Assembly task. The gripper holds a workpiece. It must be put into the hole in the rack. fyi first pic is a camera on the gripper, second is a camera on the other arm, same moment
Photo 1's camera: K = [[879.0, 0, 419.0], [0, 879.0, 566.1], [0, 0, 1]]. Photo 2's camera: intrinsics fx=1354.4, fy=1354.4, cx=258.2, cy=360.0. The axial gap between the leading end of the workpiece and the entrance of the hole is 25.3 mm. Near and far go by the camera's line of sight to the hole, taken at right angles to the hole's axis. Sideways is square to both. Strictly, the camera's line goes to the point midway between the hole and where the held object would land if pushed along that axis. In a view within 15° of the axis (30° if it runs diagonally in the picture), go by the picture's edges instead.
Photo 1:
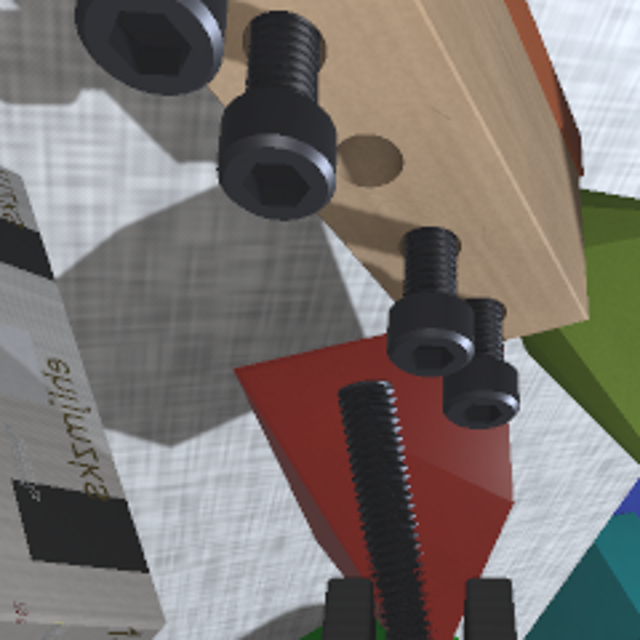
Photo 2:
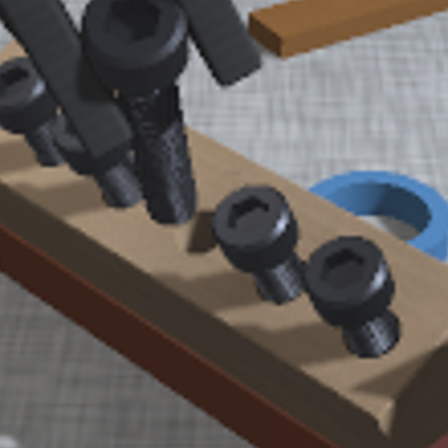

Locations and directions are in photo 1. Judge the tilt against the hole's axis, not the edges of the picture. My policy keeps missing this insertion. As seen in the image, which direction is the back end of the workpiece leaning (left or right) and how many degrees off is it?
Right, 11 degrees

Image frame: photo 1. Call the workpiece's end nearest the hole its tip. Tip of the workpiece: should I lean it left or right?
Right.

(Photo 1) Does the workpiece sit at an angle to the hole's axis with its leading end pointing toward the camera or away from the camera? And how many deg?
13 deg toward

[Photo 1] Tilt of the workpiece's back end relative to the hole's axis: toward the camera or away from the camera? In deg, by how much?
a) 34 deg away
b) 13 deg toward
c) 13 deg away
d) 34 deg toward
c

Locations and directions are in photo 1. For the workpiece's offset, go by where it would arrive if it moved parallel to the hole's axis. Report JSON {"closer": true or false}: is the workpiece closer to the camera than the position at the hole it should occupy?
{"closer": false}

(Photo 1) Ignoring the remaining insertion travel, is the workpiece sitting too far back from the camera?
Yes.
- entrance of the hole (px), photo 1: (367, 161)
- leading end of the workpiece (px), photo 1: (364, 388)
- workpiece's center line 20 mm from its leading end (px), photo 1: (390, 532)
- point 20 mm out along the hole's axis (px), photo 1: (364, 294)
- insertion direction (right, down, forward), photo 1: [0.00, -0.95, 0.30]
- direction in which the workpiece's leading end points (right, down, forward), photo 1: [-0.18, -0.98, 0.06]
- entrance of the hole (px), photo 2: (201, 231)
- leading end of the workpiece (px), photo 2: (172, 204)
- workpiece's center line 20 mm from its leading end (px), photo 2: (157, 135)
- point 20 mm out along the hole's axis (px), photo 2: (158, 161)
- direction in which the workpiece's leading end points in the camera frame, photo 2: [0.04, 0.35, 0.93]
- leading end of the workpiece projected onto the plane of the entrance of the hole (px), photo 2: (226, 292)
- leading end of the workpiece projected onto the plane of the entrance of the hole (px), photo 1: (367, 232)

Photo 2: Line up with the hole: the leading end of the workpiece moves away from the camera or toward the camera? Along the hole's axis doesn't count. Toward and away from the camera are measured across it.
away

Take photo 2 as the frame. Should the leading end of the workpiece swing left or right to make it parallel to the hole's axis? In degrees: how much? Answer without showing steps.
9 deg right

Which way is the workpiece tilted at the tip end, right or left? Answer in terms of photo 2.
Left
